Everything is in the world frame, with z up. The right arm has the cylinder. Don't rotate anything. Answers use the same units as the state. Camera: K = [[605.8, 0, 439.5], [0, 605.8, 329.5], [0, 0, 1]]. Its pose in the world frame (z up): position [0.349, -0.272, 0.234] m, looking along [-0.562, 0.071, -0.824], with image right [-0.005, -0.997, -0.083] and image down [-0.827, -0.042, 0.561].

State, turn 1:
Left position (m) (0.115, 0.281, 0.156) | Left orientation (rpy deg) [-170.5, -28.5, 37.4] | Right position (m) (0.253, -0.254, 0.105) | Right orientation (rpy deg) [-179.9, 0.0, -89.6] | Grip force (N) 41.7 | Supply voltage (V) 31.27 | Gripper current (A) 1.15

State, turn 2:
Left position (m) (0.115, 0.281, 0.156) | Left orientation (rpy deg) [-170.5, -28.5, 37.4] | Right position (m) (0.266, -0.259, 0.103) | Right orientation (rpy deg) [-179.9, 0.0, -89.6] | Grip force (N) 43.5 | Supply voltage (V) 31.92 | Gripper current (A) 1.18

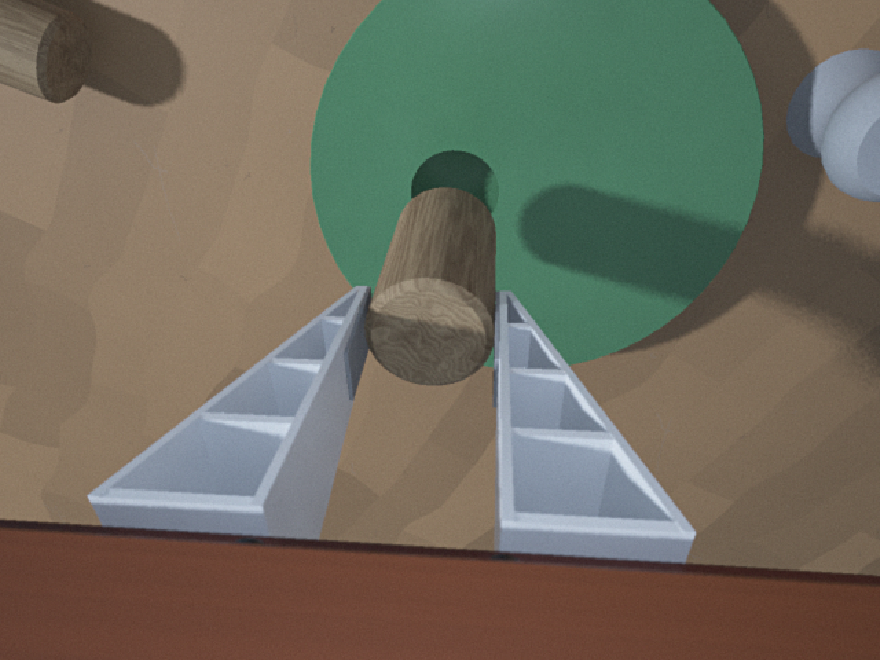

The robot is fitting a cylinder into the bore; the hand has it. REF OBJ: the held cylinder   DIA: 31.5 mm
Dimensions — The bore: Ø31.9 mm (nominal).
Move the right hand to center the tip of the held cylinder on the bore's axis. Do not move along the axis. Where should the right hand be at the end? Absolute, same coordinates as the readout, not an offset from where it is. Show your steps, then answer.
Now at (0.266, -0.259, 0.103)
Move by (0.001, -0.001, 0.000)
x: 0.266 + 0.001 = 0.267
y: -0.259 - 0.001 = -0.260
z: 0.103 + 0.000 = 0.103
Answer: (0.267, -0.260, 0.103)
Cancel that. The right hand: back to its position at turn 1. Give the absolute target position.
(0.253, -0.254, 0.105)
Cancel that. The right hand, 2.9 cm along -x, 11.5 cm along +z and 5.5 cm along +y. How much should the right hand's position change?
(-0.029, 0.055, 0.115)
